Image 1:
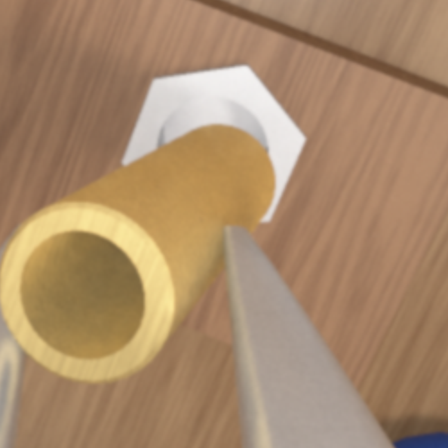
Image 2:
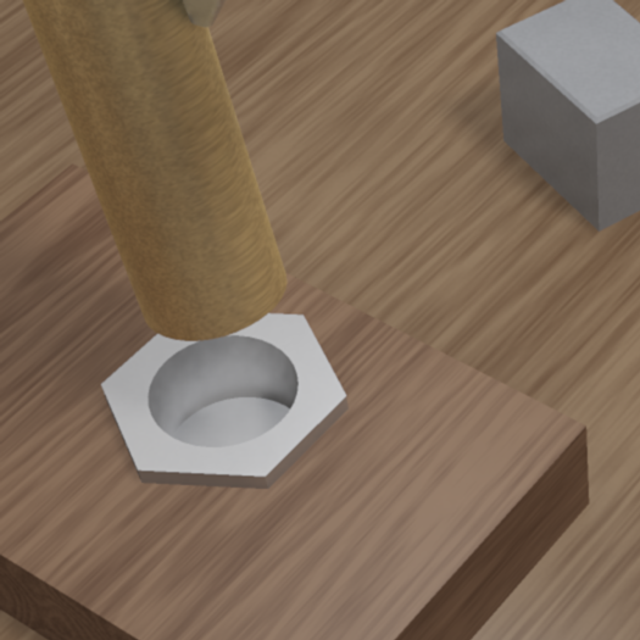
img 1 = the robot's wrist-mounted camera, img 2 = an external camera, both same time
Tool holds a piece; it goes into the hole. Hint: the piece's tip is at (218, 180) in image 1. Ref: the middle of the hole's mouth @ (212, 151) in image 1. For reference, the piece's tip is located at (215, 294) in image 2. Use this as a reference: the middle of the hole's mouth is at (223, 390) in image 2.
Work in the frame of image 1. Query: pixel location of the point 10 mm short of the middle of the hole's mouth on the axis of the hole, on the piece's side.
(209, 162)
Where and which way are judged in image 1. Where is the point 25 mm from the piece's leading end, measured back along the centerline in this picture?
(189, 205)
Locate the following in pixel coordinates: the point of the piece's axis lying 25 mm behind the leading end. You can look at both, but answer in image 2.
(169, 165)
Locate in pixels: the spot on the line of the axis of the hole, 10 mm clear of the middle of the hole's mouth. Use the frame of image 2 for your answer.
(213, 350)
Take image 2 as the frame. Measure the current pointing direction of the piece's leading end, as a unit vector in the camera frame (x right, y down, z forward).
[0.14, 0.73, 0.67]
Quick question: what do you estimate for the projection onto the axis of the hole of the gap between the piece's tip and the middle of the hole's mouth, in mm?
23.6
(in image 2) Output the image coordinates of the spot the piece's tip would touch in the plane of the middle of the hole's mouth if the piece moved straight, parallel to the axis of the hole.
(238, 392)
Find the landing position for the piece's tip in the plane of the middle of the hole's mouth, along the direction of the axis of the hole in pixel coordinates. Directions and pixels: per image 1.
(224, 150)
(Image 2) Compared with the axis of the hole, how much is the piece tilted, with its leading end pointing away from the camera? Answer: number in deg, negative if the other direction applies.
-10
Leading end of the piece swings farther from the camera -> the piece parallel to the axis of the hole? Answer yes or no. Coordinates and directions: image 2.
yes
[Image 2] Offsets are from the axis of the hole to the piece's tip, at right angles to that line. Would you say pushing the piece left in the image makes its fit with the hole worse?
No
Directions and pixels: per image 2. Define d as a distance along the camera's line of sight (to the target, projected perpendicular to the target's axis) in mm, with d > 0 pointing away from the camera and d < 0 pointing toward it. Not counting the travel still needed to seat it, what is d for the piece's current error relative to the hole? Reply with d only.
-1.3
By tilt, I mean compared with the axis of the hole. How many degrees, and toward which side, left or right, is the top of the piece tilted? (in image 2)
5 degrees, left
